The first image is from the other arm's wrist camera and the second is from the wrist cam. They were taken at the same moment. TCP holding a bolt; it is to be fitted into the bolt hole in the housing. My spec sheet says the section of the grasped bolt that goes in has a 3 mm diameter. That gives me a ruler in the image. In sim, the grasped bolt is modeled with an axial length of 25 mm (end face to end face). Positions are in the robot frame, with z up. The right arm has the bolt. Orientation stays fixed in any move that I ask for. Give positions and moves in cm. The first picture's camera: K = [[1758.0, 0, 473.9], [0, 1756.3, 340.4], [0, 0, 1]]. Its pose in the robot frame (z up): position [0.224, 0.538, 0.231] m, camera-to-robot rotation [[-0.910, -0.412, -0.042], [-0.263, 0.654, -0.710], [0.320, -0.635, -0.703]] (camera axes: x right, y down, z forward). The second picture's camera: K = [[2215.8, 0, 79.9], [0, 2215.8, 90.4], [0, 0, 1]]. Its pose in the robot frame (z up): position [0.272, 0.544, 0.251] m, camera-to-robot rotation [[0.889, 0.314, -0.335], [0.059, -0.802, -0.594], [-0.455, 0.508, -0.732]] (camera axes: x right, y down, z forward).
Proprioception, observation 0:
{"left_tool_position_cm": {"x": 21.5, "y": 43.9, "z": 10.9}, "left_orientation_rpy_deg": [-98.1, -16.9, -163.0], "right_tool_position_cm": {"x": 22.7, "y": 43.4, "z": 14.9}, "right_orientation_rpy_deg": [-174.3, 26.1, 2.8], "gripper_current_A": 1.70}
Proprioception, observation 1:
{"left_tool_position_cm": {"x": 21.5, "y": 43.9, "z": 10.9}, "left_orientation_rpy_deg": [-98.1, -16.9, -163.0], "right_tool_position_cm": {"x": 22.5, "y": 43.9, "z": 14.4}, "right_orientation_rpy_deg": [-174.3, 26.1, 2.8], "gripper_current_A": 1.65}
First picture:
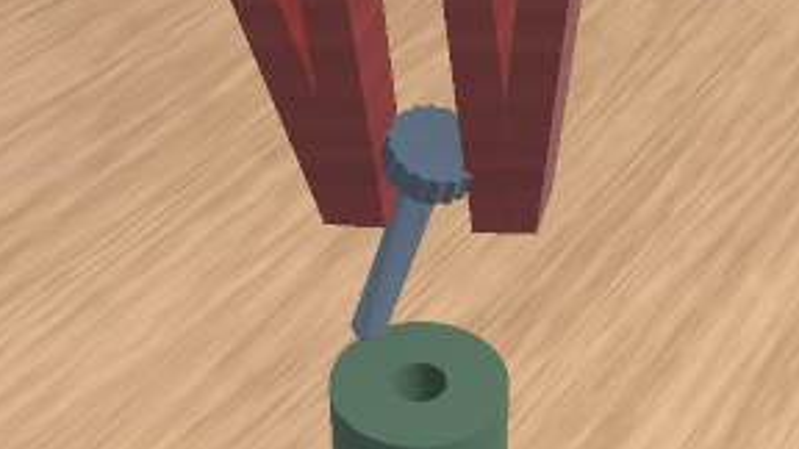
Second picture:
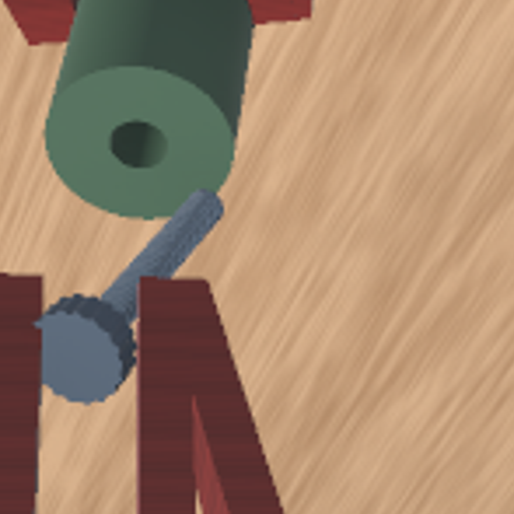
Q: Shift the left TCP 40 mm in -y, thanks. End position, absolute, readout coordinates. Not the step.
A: {"x": 21.5, "y": 39.9, "z": 10.9}
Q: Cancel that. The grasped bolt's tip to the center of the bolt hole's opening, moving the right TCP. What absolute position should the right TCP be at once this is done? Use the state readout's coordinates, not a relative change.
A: {"x": 21.9, "y": 44.3, "z": 14.5}
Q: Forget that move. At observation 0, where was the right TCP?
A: {"x": 22.7, "y": 43.4, "z": 14.9}
